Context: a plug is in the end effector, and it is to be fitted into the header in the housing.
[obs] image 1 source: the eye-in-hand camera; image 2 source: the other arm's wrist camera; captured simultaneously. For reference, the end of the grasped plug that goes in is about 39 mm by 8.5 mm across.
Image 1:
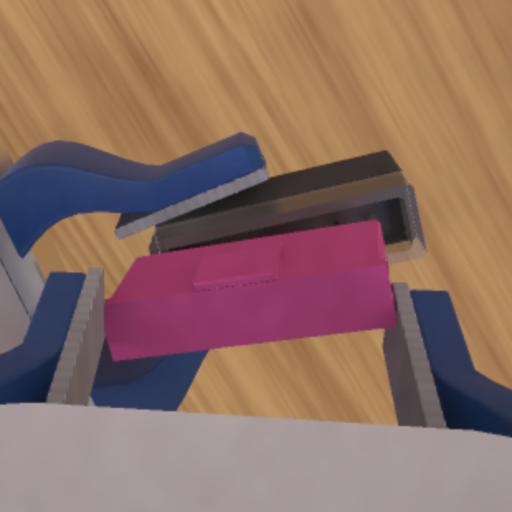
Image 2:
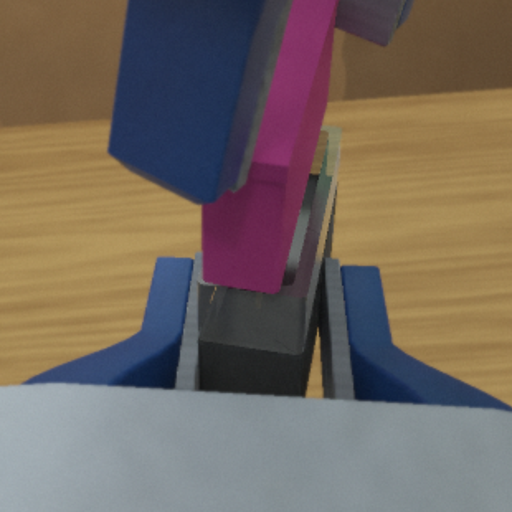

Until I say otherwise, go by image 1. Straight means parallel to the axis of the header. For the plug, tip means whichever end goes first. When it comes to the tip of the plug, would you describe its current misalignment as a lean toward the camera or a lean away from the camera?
Toward
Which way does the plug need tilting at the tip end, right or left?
Left
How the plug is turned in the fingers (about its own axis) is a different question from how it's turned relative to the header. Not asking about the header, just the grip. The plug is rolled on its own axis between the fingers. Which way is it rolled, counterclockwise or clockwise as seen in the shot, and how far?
Counterclockwise, 15°
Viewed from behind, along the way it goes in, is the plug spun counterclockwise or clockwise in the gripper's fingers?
counterclockwise
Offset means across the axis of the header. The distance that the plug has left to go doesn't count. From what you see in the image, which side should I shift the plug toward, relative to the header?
The right
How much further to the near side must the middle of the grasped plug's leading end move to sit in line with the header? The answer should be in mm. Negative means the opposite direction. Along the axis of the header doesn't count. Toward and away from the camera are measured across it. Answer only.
0.3
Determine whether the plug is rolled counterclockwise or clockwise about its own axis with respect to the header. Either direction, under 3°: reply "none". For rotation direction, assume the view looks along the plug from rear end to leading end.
none
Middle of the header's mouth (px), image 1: (285, 250)
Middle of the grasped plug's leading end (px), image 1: (257, 263)
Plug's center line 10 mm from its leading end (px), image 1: (249, 290)
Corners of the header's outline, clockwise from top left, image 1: (160, 251), (403, 196), (414, 248), (174, 300)
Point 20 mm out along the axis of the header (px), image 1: (291, 298)
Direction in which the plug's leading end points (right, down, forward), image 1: [0.22, -0.33, 0.92]
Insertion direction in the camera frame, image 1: [0.09, -0.28, 0.96]
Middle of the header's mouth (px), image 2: (279, 193)
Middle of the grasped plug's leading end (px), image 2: (272, 180)
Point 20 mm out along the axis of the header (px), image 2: (286, 49)
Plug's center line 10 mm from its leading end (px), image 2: (275, 113)
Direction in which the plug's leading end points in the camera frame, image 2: [0.03, 0.77, 0.63]
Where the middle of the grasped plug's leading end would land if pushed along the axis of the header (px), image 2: (271, 211)
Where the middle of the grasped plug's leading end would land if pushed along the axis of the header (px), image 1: (257, 253)
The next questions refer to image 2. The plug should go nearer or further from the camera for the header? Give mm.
Further, 4.4 mm.
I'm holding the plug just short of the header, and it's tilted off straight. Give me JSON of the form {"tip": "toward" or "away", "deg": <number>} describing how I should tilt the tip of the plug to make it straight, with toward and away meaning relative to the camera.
{"tip": "toward", "deg": 8}
